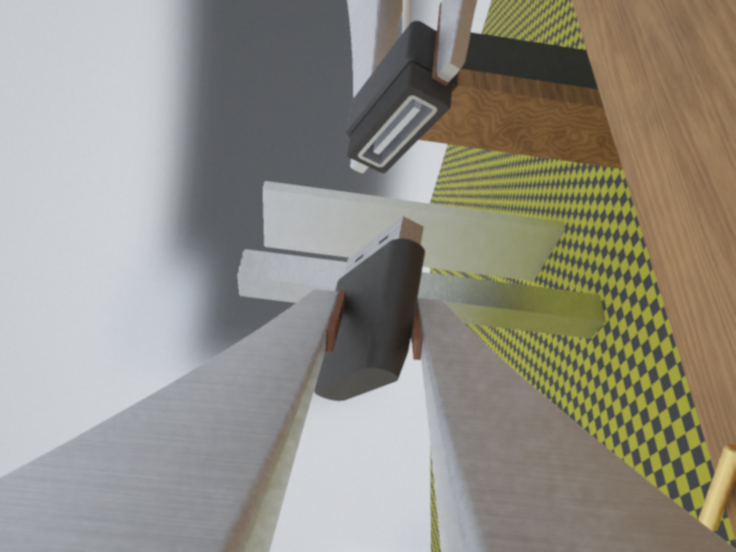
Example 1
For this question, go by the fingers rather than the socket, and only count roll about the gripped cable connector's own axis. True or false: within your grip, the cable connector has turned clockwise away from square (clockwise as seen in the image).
True

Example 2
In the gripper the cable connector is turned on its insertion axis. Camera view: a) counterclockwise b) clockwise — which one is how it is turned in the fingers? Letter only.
b

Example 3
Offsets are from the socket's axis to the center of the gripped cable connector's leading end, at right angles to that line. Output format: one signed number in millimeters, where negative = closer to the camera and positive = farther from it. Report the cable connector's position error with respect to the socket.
2.1

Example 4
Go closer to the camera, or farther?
Closer.

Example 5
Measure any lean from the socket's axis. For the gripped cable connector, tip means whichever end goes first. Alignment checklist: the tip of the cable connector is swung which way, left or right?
right

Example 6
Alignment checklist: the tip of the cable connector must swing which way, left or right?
left

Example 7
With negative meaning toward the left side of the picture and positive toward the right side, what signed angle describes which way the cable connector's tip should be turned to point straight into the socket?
-4°

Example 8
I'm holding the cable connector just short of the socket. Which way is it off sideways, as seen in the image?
Right.

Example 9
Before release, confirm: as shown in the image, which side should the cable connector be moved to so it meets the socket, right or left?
Left
